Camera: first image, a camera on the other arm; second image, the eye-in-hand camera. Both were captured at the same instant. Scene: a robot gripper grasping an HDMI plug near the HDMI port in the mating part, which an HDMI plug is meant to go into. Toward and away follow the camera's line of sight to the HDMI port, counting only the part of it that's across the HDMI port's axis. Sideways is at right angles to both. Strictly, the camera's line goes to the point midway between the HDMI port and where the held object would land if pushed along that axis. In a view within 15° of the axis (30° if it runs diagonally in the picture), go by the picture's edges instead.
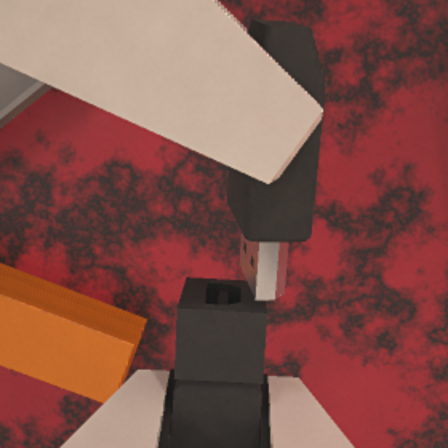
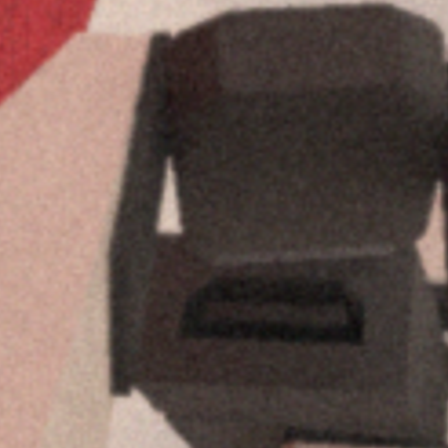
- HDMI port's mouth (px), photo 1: (223, 293)
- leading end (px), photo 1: (262, 282)
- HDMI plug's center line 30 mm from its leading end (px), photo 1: (277, 65)
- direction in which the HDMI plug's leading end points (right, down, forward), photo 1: [-0.07, 0.91, 0.41]
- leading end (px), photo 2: (301, 232)
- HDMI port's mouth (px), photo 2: (274, 309)
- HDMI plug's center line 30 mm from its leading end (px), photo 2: (309, 80)
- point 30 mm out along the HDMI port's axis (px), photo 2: (192, 167)
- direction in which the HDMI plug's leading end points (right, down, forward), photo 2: [-0.07, 0.49, 0.87]
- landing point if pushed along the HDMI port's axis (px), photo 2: (306, 243)
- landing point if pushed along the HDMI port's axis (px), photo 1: (261, 298)

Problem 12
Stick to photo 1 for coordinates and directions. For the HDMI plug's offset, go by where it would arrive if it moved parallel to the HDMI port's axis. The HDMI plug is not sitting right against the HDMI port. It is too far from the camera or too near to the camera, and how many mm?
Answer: Too near to the camera, by 1.9 mm.

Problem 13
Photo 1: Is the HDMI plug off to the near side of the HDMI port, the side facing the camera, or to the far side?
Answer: near

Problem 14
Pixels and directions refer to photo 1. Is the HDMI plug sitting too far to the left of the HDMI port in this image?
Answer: No

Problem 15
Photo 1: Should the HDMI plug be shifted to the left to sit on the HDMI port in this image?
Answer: Yes

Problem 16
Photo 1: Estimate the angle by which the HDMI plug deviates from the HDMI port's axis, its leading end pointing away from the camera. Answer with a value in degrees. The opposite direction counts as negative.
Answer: 10

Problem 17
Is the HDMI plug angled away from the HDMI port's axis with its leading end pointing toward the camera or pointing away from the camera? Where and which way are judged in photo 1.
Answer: away

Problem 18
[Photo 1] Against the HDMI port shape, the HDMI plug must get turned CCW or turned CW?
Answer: CW

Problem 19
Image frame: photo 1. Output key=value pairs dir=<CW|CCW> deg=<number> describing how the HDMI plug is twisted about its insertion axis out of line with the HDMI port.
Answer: dir=CCW deg=9

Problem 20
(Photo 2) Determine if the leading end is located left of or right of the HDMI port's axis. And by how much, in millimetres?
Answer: right, 4.6 mm

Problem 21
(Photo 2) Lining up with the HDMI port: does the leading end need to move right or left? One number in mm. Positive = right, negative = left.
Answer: -4.6
